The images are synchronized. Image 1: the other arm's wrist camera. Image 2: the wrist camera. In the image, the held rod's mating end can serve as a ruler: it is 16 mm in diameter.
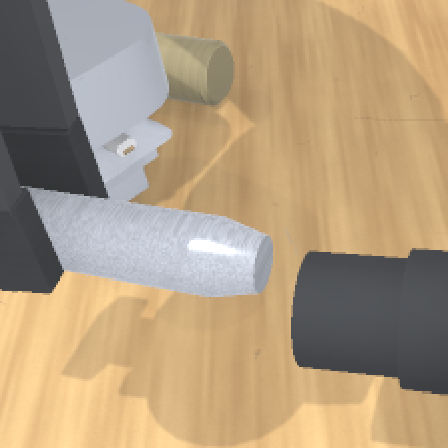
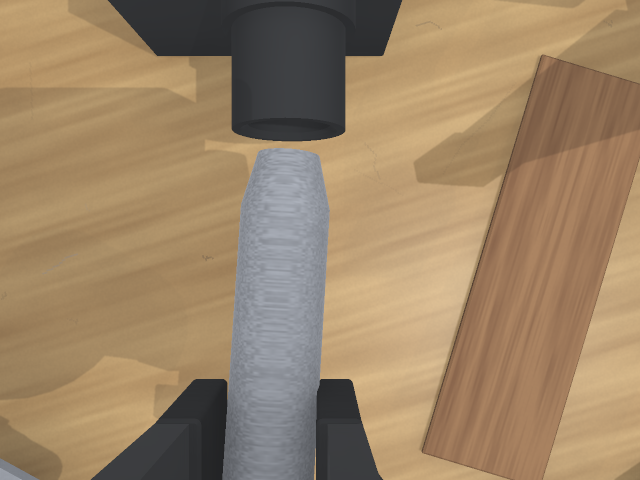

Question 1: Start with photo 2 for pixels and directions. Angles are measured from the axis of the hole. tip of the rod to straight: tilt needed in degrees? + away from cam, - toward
-3°
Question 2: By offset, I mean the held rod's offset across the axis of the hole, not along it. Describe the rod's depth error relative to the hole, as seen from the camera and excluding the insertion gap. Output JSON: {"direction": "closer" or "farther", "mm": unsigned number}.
{"direction": "closer", "mm": 13}
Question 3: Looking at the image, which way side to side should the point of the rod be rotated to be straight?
Left
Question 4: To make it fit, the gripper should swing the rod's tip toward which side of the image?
Left
